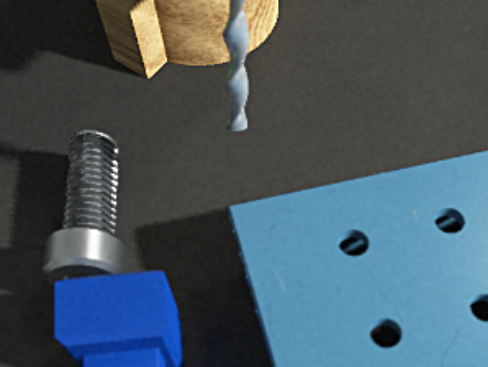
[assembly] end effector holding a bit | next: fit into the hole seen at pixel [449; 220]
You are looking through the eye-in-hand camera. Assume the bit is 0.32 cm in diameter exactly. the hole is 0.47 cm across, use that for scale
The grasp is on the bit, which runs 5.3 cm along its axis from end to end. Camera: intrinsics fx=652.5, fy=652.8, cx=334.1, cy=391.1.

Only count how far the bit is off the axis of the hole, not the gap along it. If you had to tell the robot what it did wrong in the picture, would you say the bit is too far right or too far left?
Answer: I'd say it's too far left.
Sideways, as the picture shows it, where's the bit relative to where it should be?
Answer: Too far left
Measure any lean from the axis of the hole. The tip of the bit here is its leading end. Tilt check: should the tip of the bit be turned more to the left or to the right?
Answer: right
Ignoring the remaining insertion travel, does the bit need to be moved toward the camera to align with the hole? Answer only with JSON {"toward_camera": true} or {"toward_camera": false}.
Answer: {"toward_camera": true}
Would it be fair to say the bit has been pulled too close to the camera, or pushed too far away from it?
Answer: pushed
